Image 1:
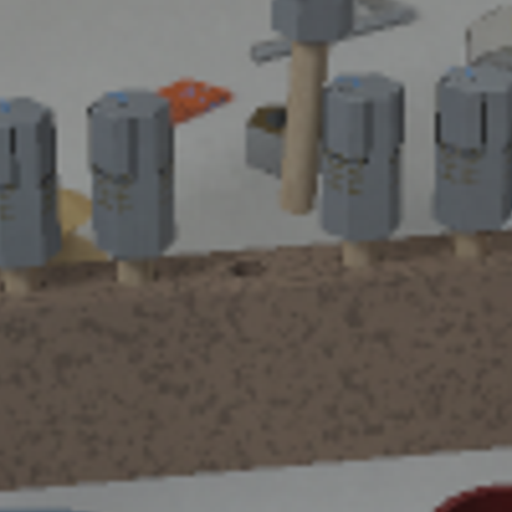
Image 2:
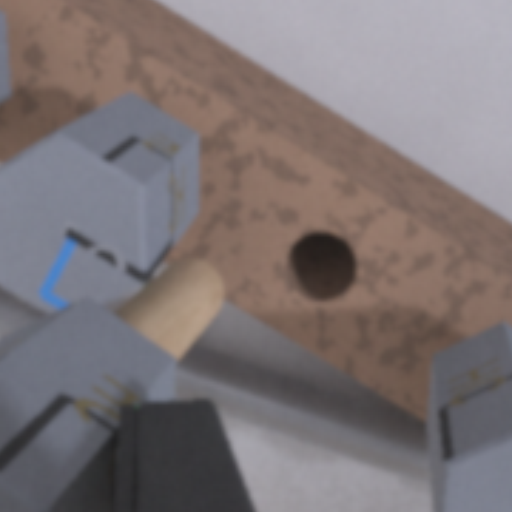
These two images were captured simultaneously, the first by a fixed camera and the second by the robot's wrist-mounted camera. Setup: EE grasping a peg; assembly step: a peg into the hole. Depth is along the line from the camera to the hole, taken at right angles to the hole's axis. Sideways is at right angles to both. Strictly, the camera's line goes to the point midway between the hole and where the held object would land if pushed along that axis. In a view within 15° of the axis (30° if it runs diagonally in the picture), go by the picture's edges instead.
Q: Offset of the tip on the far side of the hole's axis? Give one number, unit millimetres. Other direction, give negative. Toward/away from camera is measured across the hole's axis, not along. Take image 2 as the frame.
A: 6.4
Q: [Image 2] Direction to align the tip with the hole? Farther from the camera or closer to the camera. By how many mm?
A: Closer, 6.4 mm
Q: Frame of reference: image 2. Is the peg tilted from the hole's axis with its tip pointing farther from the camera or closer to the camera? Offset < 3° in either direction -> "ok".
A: ok
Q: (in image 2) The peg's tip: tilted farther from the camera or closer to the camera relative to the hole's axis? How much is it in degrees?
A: Farther, 1°
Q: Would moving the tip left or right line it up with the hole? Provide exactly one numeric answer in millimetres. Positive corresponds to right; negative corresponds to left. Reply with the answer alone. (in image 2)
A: 14.1
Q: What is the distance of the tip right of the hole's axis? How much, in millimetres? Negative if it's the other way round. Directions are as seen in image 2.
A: -14.1
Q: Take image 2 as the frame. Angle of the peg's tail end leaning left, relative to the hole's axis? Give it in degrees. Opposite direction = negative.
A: 4
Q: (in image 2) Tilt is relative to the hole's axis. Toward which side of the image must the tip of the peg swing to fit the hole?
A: Left
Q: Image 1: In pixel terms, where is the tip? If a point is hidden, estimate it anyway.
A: (297, 207)
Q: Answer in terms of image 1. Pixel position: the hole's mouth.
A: (248, 268)
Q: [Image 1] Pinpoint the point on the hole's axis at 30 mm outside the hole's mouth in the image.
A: (247, 147)
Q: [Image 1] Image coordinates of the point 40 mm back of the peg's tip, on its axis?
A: (310, 43)
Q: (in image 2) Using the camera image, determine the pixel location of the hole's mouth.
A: (320, 267)
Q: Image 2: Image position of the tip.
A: (190, 291)
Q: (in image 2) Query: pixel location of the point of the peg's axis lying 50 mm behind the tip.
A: (61, 422)
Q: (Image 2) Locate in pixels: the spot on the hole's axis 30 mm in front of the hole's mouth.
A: (305, 336)
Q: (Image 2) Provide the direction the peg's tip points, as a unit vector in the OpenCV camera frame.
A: [0.21, -0.35, 0.91]
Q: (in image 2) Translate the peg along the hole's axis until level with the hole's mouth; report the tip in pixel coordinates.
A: (203, 270)
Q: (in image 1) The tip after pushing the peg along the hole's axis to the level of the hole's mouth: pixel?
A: (297, 248)
